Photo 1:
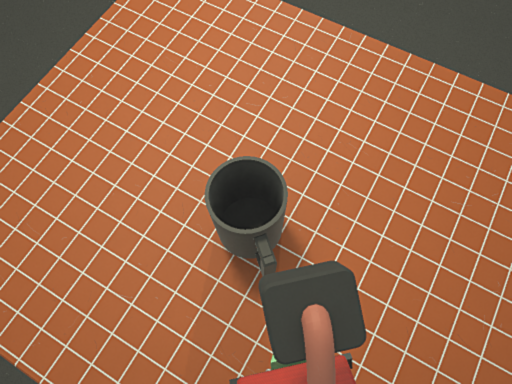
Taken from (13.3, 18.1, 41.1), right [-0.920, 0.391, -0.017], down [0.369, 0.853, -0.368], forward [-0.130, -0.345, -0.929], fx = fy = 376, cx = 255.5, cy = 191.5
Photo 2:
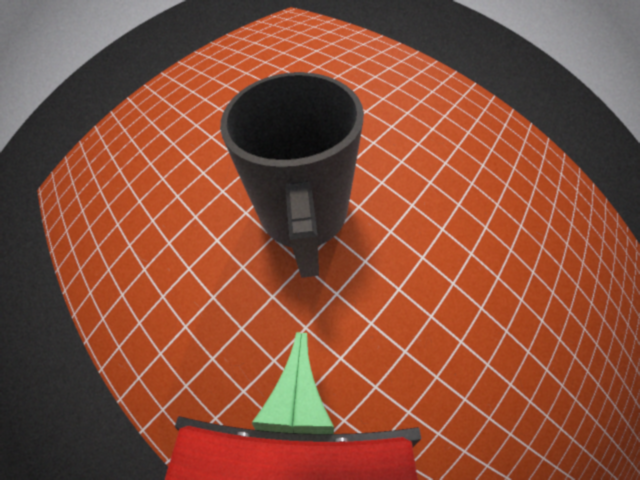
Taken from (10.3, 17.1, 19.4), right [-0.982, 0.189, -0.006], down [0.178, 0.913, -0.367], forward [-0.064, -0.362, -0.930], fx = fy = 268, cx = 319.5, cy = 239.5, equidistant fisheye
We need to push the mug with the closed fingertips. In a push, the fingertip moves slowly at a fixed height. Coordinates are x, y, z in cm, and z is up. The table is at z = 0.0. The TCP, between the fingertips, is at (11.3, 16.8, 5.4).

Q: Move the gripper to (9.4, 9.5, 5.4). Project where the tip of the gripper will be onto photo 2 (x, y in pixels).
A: (313, 206)

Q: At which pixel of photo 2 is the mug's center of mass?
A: (299, 182)

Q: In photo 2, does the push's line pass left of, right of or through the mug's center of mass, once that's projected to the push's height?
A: Right of it

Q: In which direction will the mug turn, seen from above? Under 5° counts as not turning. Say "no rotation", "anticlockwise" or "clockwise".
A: anticlockwise
